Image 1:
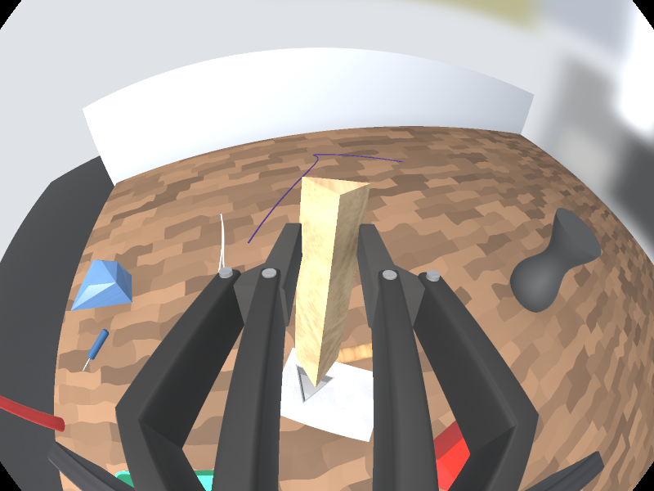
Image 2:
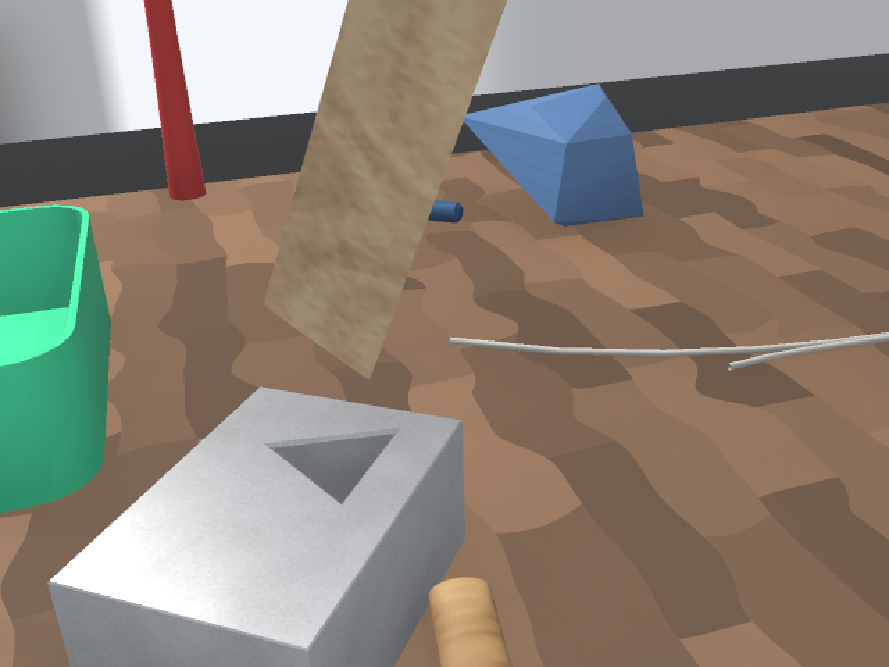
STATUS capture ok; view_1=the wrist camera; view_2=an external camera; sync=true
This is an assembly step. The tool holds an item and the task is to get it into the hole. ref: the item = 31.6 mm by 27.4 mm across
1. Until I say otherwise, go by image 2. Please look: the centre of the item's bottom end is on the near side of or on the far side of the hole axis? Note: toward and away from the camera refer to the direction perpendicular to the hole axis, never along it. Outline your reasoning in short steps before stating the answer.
Tip at (340, 330), hole at (336, 457)
Gap along the axis ≈ 37.3 mm
Pushed straight in, it lands at (352, 467)
Its miss has a component of 12.3 px to the near side
Scale that way ≈ 2.24 px/mm
Offset = 12.3 / 2.24 = 5.5 mm
=> near side

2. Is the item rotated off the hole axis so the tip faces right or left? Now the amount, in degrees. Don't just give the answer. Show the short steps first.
Tip at (340, 330)
50 mm back along its center line: (407, 130)
If it were straight, that would be at (321, 110)
The difference has a component of 82.7 px right
At about 4.93 px/mm, that's 82.7 / 4.93 = 16.8 mm
Its top leans asin(16.8 / 50) = 20° that way, so its tip points left
=> left, 20 degrees

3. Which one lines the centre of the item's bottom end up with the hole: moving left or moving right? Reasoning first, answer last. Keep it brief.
Tip at (340, 330), hole at (336, 457)
Gap along the axis ≈ 37.3 mm
Pushed straight in, it lands at (352, 467)
Its miss has a component of 15.6 px right
Scale that way ≈ 4.08 px/mm
Offset = 15.6 / 4.08 = 3.8 mm
=> left

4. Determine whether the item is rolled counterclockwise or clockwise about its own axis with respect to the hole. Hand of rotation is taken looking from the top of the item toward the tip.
counterclockwise

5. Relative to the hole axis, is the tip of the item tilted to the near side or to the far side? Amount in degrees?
far side, 9 degrees

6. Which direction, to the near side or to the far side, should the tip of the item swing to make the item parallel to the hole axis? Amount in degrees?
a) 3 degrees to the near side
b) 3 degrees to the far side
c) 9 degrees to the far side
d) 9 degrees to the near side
d

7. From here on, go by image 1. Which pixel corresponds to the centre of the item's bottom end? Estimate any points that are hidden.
(316, 366)

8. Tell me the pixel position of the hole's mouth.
(311, 381)

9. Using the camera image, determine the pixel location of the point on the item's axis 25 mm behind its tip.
(318, 344)

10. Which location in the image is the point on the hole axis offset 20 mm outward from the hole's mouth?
(310, 377)

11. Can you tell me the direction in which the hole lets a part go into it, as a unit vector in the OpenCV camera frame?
[-0.02, 0.67, 0.74]

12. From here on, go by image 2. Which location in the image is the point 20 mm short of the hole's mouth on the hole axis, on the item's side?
(329, 386)

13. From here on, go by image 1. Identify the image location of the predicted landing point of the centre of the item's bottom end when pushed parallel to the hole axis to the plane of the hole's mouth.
(317, 376)

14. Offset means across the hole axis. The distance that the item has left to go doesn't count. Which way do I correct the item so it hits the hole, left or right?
left

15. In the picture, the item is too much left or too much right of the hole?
Too much right
